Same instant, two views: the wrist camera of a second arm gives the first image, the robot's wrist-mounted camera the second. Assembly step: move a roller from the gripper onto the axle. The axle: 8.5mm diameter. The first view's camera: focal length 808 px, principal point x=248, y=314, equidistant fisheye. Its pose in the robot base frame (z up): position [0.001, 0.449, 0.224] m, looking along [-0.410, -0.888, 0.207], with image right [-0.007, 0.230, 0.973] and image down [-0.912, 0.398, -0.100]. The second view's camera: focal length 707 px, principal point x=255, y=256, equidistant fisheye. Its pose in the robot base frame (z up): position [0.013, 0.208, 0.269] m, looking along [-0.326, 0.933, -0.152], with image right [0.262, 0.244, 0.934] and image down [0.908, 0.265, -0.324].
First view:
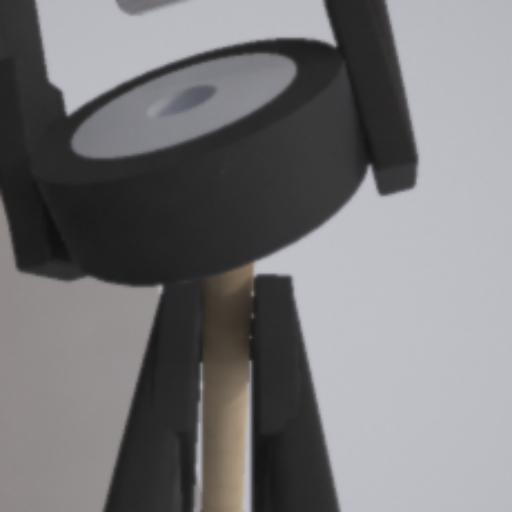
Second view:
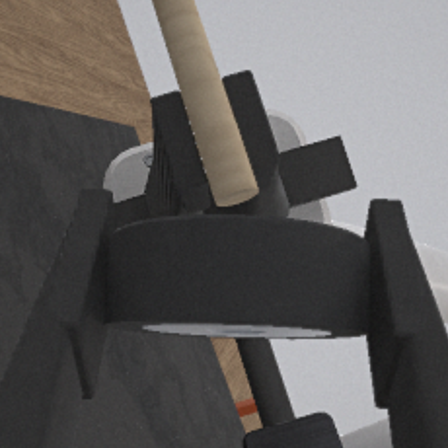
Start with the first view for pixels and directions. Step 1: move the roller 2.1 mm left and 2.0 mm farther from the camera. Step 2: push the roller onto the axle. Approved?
No. That move goes the wrong way. Swing the roller's back end 19° right, pivoting on its leading end. Shift the roller 2.1 mm right and 2.0 mm farther from the camera. Then push it straight on.
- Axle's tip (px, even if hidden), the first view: x=229, y=237
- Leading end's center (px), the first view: x=217, y=197
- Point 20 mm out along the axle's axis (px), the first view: x=233, y=120
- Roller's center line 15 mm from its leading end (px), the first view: x=185, y=110
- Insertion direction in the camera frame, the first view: [-0.04, 0.84, 0.54]
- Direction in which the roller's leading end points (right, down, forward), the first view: [0.30, 0.79, 0.54]
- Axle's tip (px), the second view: x=237, y=197
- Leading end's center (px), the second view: x=239, y=242
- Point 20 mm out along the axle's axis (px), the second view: x=270, y=298
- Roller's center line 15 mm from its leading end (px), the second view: x=237, y=322
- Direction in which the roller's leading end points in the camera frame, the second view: [0.03, -0.99, 0.17]
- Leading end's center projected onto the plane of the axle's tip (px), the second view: x=227, y=203
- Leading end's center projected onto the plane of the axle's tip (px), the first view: x=216, y=242

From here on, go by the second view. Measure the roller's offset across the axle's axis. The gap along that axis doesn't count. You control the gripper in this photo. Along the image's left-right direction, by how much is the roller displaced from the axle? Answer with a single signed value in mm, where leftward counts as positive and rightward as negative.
+2.2 mm
